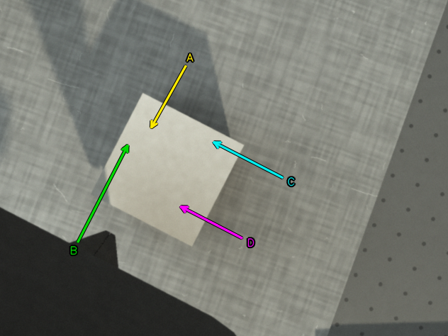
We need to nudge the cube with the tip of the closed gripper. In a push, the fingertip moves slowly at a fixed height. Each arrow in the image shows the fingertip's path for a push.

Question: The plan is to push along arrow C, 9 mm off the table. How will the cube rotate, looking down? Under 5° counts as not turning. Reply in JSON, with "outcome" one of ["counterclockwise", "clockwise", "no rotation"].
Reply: {"outcome": "counterclockwise"}
